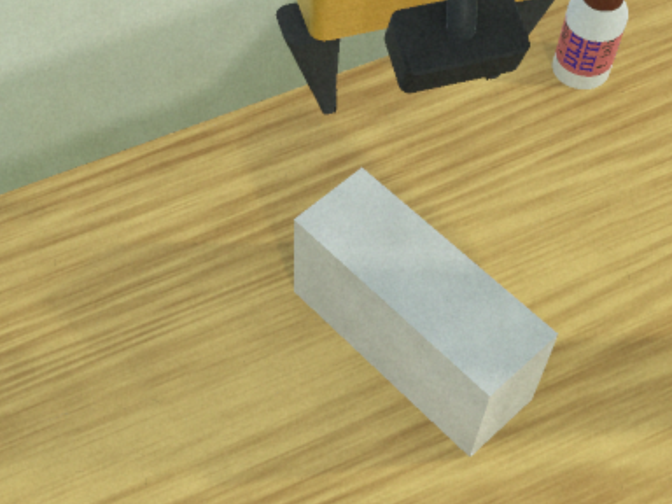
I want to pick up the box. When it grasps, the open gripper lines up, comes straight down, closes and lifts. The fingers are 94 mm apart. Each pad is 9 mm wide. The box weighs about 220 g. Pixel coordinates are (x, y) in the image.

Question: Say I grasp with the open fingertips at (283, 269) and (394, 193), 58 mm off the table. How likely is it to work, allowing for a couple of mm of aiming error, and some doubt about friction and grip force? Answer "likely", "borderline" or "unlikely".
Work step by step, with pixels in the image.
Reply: Way in: clear.
The fingers overlap it by 32 mm from their tips.
Width at the pads: 59 mm
Once gripped, the pads press on it head-on.
Weight: about 220 g
Center of mass: (415, 311), 71 mm horizontally from the middle of where it's gripped
The pads can hold that.
Answer: likely
